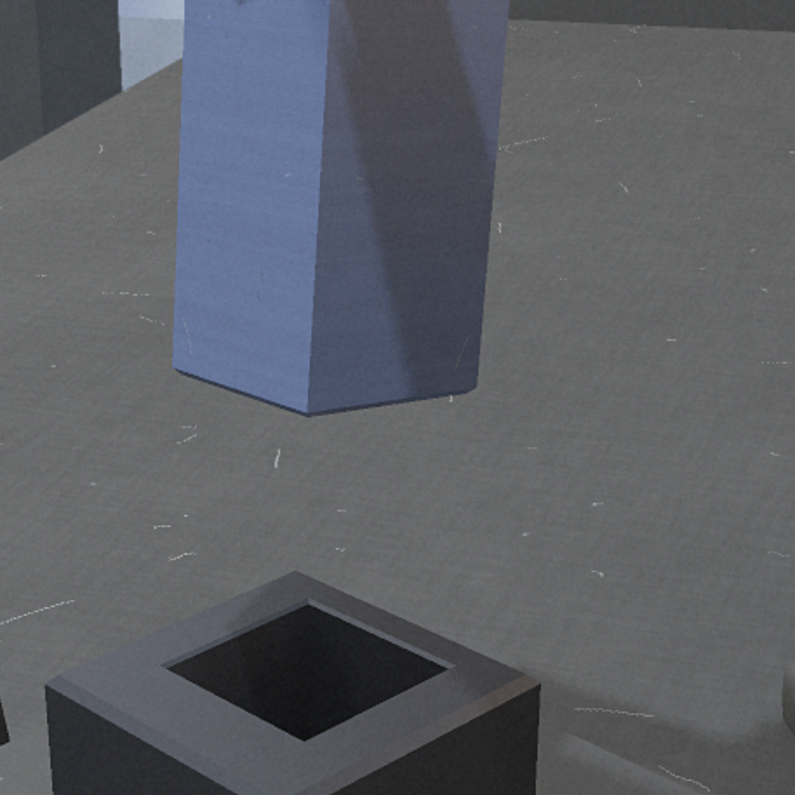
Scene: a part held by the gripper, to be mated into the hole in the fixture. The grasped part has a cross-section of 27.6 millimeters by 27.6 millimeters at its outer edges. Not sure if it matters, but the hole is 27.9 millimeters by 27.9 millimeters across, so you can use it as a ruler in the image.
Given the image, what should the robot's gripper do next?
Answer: Tilt the part's rear end 4° left and 8° towards the camera, pivoting on its lower end. Roll it 5° counterclockwise, as seen from its rear end. Move the part 2.4 mm left and 3.4 mm away from the camera. Then slide it straight in.
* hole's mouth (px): (306, 665)
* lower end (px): (322, 384)
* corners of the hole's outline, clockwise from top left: (165, 665), (308, 600), (449, 665), (304, 738)
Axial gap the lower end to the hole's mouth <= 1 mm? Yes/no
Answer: no
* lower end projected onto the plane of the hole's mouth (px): (324, 677)
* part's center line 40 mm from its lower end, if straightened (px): (320, 69)
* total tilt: 9°
